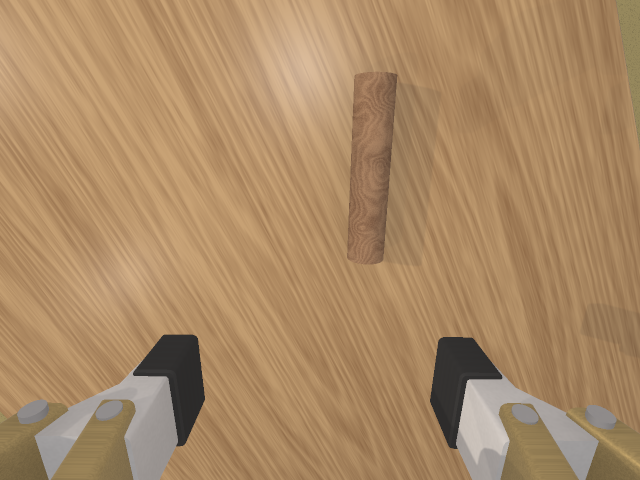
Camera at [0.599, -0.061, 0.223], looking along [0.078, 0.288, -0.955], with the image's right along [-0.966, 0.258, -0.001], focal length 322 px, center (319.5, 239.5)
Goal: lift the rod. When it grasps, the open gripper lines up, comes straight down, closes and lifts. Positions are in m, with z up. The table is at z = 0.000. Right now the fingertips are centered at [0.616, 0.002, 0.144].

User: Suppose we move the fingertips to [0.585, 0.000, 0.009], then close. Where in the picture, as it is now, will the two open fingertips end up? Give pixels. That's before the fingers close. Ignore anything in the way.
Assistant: [313, 223] and [413, 224]

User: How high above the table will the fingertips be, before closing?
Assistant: 0.009 m

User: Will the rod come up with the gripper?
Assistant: Yes

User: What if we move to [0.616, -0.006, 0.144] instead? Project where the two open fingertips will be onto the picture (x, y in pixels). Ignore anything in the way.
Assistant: [192, 347] and [429, 349]

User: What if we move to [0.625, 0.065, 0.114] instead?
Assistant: [258, 443] and [413, 445]

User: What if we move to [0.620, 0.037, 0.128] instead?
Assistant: [241, 419] and [424, 421]

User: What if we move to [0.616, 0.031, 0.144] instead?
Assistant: [235, 442] and [447, 444]
